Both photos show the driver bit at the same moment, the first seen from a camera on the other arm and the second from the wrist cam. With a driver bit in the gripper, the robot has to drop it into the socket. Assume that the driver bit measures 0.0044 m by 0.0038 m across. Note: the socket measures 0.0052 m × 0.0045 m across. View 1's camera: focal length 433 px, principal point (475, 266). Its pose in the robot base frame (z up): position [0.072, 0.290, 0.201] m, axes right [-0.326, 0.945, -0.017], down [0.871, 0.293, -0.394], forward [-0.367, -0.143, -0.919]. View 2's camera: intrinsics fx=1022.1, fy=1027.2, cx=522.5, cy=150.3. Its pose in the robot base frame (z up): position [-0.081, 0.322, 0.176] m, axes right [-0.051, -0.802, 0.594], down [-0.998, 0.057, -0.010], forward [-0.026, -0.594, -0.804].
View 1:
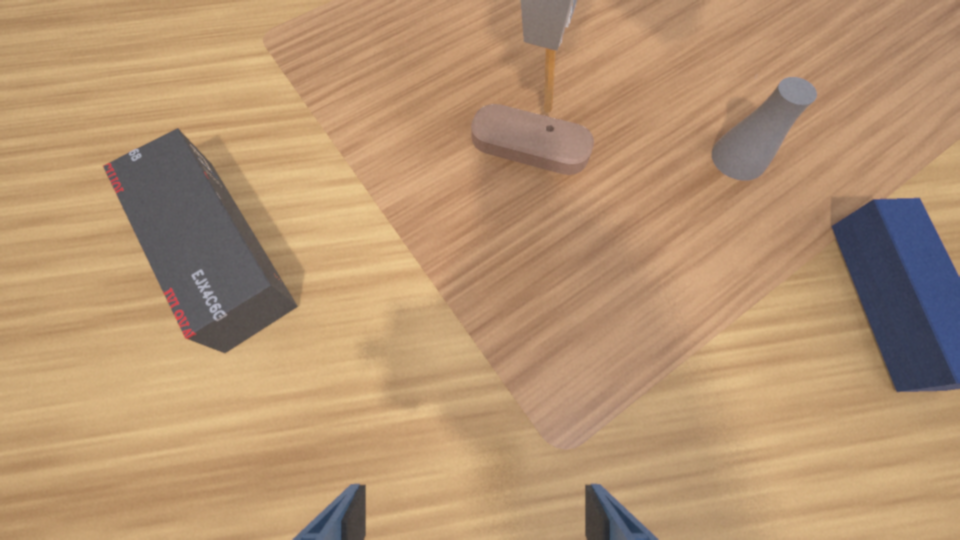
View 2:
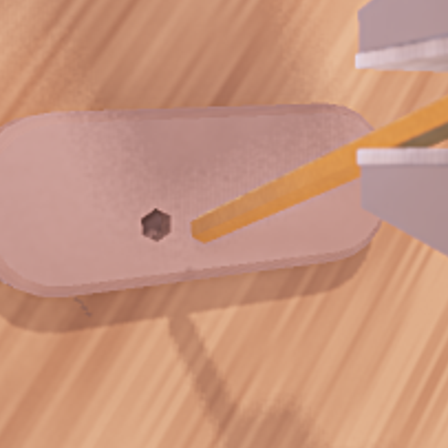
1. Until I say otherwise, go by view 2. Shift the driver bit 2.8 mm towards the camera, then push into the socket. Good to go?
No. Tilt the driver bit's rear end 13° down in the image, pivoting on its tip. Twist it 2° counterclockwise, as seen from its rear end. Then make that move, and push it straight in.
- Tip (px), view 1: (548, 109)
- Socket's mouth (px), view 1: (549, 128)
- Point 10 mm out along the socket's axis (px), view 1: (552, 115)
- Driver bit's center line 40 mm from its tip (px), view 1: (550, 57)
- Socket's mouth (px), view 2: (156, 225)
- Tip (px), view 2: (202, 229)
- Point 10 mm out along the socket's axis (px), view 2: (177, 228)
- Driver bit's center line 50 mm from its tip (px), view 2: (370, 152)
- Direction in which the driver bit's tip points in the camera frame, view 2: [-0.61, 0.23, 0.76]
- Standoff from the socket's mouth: 13.1 mm
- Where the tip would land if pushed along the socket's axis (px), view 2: (174, 224)
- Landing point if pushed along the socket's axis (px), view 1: (544, 127)

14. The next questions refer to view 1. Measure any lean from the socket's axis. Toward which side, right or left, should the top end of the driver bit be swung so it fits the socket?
right

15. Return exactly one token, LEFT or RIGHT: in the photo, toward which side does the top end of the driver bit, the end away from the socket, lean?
LEFT
